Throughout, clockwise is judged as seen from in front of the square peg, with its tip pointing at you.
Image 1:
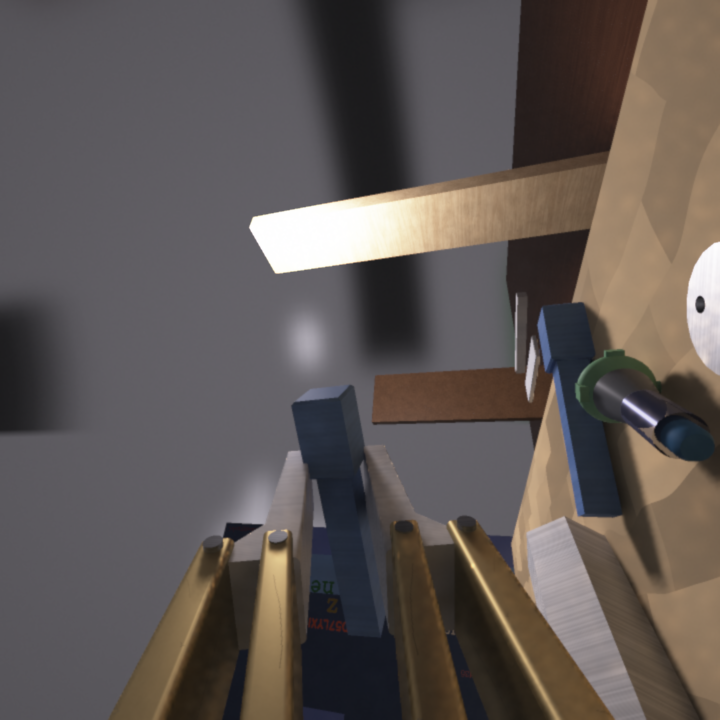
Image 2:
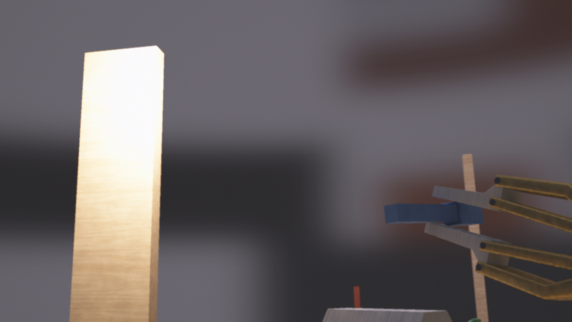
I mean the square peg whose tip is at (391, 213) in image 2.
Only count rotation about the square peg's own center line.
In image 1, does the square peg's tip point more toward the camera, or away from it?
away
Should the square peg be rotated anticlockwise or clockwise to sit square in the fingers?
clockwise
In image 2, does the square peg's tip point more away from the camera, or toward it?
toward
